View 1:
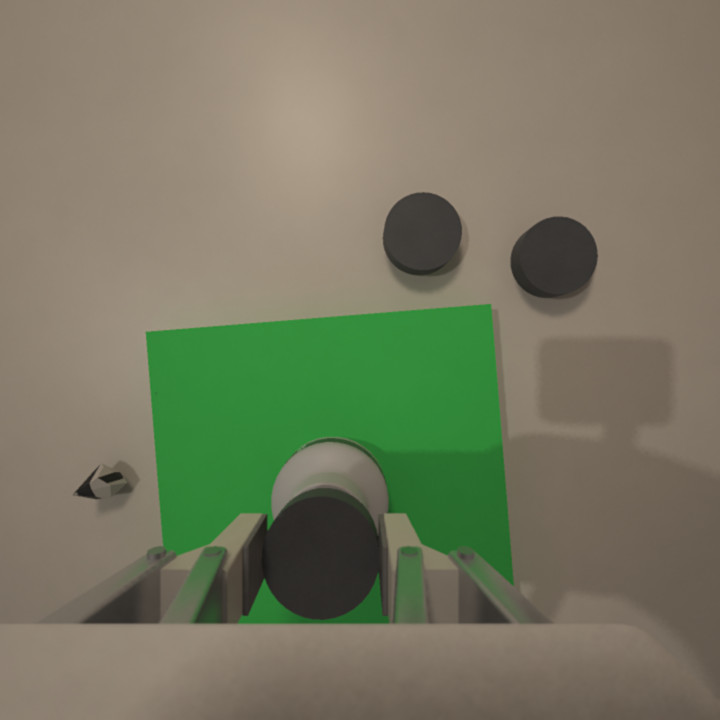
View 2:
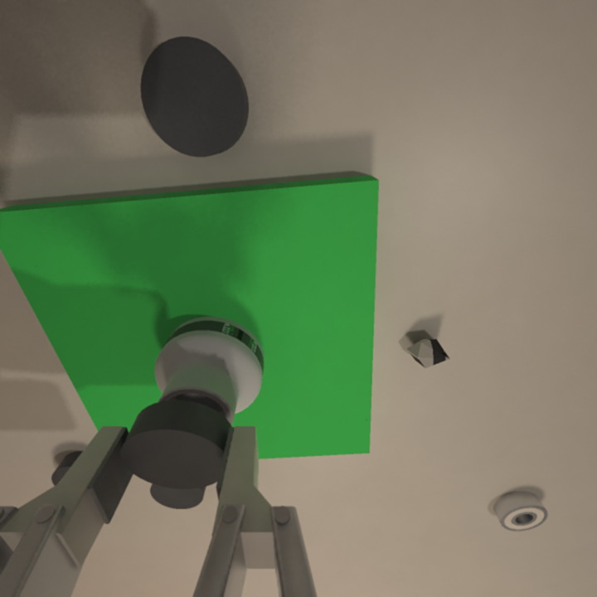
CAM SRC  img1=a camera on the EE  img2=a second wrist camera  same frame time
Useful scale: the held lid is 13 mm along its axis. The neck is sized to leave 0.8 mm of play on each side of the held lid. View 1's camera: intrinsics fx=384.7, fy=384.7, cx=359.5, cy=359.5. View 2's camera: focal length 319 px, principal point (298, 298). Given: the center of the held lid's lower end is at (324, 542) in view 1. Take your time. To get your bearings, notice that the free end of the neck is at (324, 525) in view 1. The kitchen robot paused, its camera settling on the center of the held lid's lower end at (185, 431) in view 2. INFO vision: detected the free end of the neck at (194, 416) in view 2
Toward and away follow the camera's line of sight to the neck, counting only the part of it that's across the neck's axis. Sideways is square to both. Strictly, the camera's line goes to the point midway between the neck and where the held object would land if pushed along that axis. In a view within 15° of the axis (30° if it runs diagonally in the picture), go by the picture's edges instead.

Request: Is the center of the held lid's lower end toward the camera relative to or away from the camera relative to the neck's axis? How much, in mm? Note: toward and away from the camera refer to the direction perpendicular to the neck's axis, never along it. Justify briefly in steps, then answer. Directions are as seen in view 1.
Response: View 1: leading end at (324, 542), neck at (324, 525)
View 2: leading end at (185, 431), neck at (194, 416)
Let g be the gap along the axis, d the offset away from view 1's camera, and s the offset to the right in view 1
s ≈ 1.0 mm
In view 1 it looks 5.6 mm out along the axis: 0.4 g + 0.91 d - 0.01 s = 5.6
In view 2 it looks 6.3 mm out along the axis: 0.77 g - 0.63 d + 0.12 s = 6.3
Solving: g = 9.6 mm, d = 1.9 mm
Answer: Away, 1.9 mm
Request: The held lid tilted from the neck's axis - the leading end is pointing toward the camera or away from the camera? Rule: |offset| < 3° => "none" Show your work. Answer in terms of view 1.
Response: Leading end at (324, 542)
10 mm back along its center line: (321, 554)
If it were straight, that would be at (321, 556)
The difference has a component of 2.6 px toward the camera
At about 2.94 px/mm, that's 2.6 / 2.94 = 0.9 mm
Its tail end leans asin(0.9 / 10) = 5° that way, so its leading end points away from the camera
Answer: Away
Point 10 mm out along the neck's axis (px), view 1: (322, 537)
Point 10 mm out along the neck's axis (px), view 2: (187, 436)
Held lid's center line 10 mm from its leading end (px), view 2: (177, 455)
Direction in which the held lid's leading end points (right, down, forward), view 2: [-0.01, -0.54, 0.84]
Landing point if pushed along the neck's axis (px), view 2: (192, 413)
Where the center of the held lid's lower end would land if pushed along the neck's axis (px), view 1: (326, 531)
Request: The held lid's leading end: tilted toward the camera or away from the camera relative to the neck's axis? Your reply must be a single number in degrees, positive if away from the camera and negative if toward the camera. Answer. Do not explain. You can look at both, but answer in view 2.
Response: -5
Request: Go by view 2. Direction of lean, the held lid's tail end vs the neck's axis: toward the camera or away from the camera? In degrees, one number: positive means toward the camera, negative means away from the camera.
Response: -5
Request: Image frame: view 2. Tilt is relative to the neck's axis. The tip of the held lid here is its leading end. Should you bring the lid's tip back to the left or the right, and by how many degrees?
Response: The right, 2°
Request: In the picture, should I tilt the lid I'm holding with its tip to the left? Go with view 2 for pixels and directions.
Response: No
